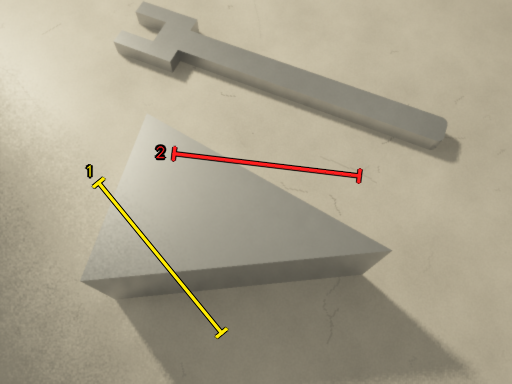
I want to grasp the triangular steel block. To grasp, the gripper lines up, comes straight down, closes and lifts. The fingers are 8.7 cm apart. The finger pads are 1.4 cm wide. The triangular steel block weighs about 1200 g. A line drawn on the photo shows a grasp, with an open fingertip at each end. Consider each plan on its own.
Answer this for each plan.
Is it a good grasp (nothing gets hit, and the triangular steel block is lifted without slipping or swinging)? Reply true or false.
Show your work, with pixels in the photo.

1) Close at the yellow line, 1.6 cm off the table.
Open fingertips: (98, 182) and (221, 332)
Way in: clear.
The fingers overlap it by 2.5 cm from their tips.
They meet a corner or a slope.
That's too steep for friction to hold.
Answer: false

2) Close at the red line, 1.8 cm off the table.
Open fingertips: (174, 153) and (359, 175)
Way in: a finger hits the triangular steel block at (145, 139).
Answer: false
